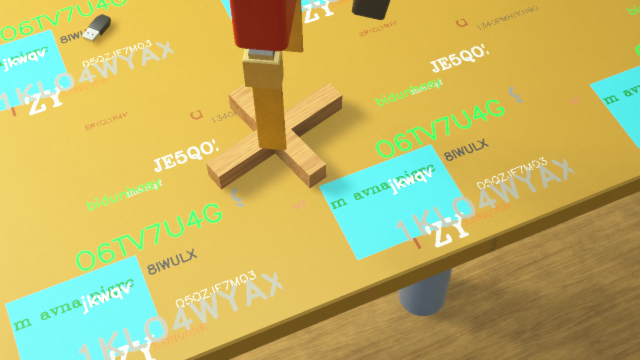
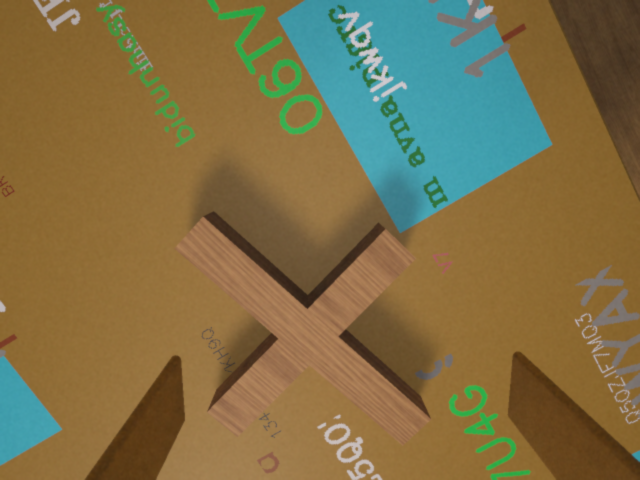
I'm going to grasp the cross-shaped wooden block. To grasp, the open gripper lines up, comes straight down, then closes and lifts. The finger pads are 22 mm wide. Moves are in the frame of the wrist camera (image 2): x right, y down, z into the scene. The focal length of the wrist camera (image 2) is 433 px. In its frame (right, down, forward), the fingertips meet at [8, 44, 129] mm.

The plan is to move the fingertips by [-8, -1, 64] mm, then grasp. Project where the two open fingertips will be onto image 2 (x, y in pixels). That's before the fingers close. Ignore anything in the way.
[210, 335] and [427, 333]

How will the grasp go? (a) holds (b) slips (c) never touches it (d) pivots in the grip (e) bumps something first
a
